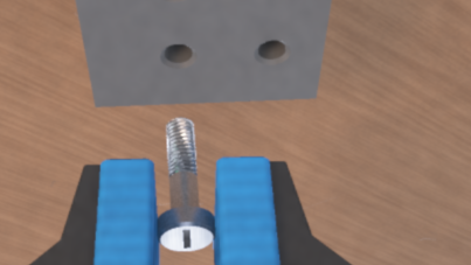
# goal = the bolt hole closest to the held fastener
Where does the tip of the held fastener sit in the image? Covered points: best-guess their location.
(179, 124)
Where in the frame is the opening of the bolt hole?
(178, 56)
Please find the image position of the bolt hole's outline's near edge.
(178, 46)
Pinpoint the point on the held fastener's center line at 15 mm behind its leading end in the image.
(185, 217)
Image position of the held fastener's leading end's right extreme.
(193, 124)
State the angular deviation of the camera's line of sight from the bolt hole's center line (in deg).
47.9°
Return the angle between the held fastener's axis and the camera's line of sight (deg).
54.5°
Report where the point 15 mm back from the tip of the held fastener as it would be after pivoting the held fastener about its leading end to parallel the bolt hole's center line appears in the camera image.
(182, 216)
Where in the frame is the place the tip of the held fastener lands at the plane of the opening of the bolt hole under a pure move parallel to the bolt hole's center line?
(177, 44)
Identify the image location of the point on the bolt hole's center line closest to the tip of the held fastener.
(180, 136)
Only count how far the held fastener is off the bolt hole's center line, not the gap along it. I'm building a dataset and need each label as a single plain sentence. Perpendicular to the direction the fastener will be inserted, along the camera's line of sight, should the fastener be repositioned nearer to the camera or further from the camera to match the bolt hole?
It should be repositioned further from the camera.
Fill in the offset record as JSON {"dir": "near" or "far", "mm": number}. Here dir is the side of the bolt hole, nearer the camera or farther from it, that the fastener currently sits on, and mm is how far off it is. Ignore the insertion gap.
{"dir": "near", "mm": 2.8}
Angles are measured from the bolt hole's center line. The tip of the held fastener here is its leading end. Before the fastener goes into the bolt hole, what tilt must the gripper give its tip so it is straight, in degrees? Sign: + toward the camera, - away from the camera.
-1.6°
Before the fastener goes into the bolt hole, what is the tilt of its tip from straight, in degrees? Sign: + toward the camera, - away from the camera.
+1.6°
